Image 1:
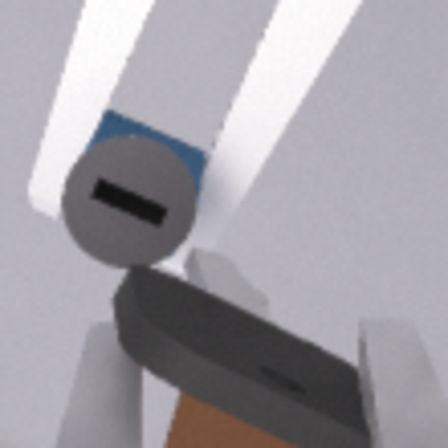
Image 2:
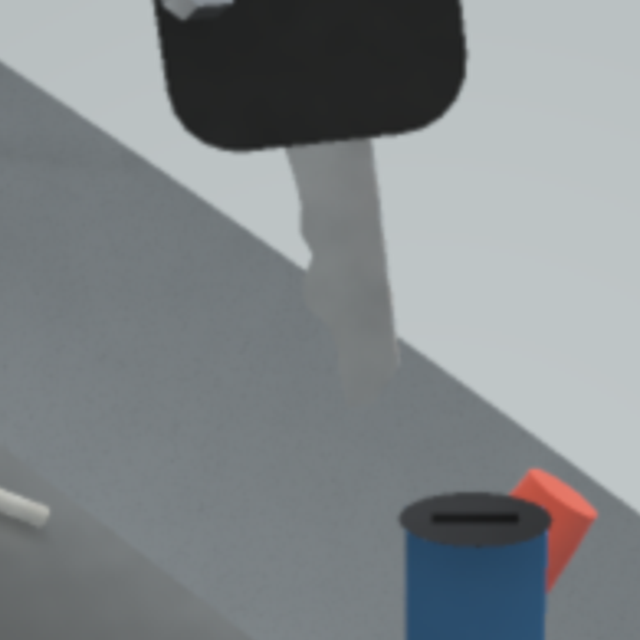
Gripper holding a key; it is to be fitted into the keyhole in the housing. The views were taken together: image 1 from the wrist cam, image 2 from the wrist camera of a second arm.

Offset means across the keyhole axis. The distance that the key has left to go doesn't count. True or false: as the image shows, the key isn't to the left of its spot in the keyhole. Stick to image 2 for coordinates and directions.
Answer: False
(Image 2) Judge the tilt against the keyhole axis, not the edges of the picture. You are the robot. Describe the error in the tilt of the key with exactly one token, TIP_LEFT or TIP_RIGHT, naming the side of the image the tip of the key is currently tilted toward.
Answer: TIP_RIGHT
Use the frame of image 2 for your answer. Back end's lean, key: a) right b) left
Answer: b
